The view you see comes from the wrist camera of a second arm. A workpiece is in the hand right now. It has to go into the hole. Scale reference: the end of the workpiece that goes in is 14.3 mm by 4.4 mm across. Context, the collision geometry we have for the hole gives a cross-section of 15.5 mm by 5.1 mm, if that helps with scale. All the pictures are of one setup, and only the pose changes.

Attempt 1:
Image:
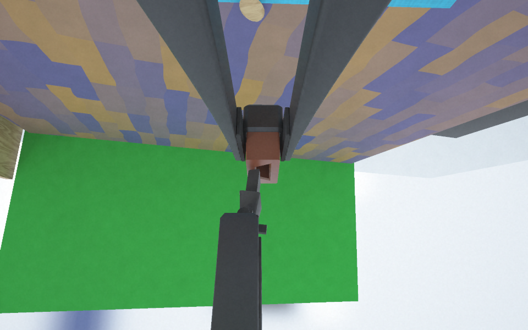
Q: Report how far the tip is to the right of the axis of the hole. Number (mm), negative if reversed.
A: -3.2
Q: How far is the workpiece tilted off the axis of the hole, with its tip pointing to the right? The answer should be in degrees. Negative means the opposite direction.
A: 6
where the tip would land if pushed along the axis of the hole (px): (254, 172)
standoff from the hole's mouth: 0.9 mm

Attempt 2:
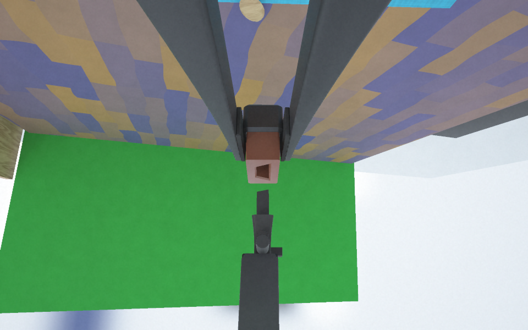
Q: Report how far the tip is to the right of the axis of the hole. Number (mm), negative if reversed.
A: 0.0
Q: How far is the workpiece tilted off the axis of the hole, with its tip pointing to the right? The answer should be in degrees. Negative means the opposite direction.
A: 0
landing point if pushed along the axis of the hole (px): (262, 172)
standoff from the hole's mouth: 9.7 mm

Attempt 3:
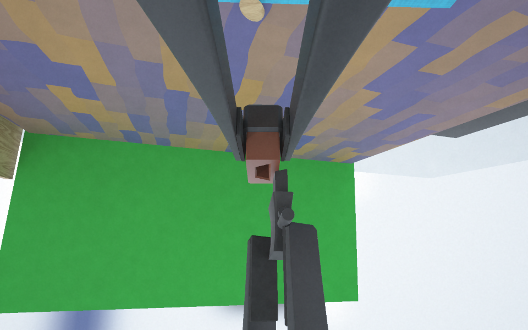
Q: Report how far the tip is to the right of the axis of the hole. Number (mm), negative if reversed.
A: 6.6
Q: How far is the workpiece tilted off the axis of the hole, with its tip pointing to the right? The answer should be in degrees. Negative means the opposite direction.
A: 0
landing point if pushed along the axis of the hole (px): (279, 172)
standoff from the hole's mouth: 1.2 mm

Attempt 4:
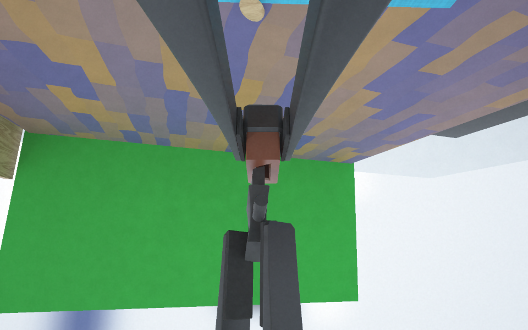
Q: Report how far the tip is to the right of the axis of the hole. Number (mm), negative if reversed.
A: -2.1
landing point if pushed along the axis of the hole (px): (257, 172)
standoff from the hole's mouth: 1.1 mm

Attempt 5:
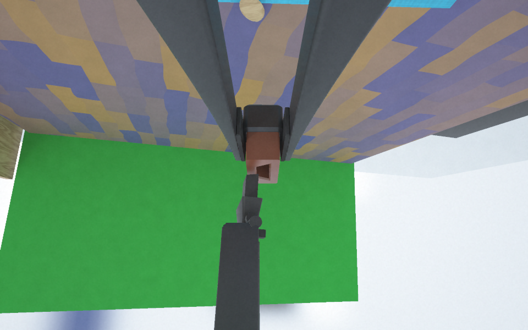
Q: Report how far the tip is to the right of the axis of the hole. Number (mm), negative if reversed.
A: -5.0
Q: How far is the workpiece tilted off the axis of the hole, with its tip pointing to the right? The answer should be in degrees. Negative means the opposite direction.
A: 3
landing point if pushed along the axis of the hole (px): (250, 173)
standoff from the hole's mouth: 2.5 mm

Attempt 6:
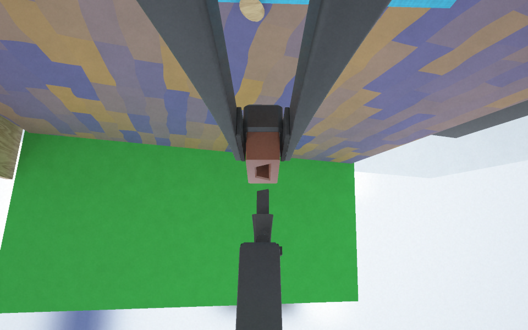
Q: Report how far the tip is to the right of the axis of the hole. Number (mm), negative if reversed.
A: 0.0
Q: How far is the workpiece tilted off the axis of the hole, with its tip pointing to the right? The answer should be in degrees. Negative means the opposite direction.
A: 0
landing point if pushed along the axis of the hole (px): (262, 172)
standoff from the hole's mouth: 9.3 mm

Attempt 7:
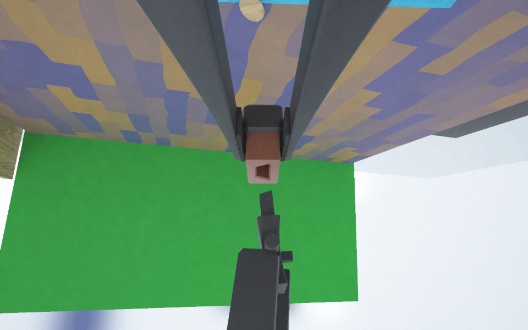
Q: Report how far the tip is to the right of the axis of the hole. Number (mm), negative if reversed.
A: 1.1
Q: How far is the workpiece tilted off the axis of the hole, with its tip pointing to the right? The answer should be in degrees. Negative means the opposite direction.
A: -5
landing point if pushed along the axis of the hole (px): (265, 166)
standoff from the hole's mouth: 12.9 mm

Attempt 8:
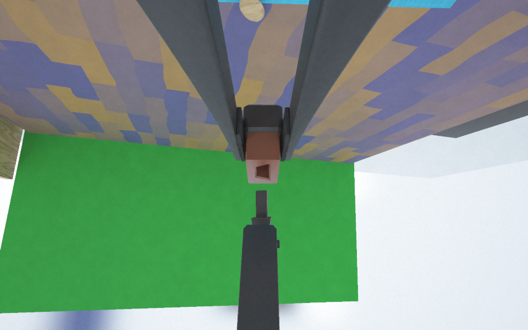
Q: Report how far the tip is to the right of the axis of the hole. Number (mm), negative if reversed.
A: -0.3
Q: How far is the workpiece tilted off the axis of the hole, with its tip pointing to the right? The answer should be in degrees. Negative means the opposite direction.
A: -1
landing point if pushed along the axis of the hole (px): (261, 179)
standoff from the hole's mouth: 5.4 mm
